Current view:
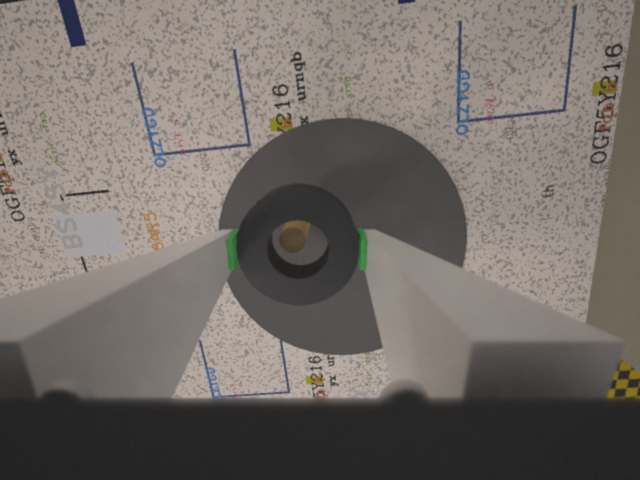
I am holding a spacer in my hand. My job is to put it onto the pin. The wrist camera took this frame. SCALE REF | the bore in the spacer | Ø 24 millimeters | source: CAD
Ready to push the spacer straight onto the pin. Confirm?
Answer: Yes. It's lined up and straight, so guide it straight on.
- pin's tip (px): (292, 240)
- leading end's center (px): (300, 239)
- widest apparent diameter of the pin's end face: 27 px
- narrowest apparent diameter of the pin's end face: 25 px
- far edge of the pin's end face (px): (288, 252)
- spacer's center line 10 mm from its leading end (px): (298, 246)
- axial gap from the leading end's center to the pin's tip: 3.9 mm
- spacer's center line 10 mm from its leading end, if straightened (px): (298, 246)
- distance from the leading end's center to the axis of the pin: 4.2 mm
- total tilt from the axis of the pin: 2°
